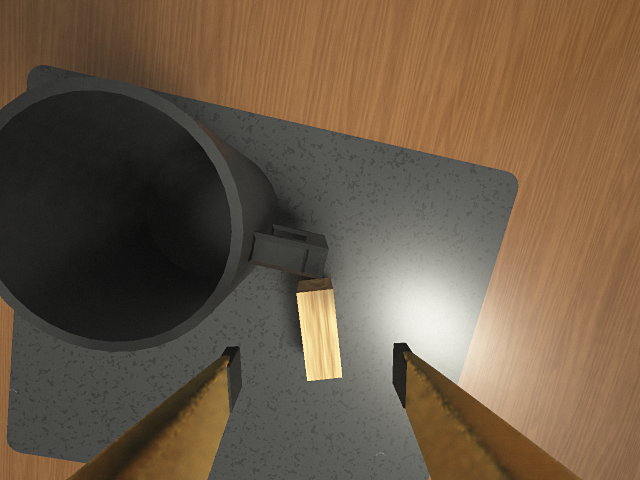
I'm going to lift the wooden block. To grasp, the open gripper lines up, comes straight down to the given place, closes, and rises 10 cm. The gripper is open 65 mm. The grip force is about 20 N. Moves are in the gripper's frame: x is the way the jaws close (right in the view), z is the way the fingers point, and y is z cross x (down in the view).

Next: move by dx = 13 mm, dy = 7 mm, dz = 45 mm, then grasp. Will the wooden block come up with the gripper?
Yes

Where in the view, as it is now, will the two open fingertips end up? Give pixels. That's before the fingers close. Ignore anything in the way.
[285, 329] and [391, 327]

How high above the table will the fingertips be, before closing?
12 mm

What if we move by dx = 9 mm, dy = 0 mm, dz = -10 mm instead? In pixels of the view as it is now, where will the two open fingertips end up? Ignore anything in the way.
[256, 383] and [422, 379]

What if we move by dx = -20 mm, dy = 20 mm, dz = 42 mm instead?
[229, 353] and [337, 350]

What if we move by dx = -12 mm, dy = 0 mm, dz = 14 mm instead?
[224, 348] and [359, 346]

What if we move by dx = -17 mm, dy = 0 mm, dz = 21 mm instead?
[219, 340] and [346, 338]
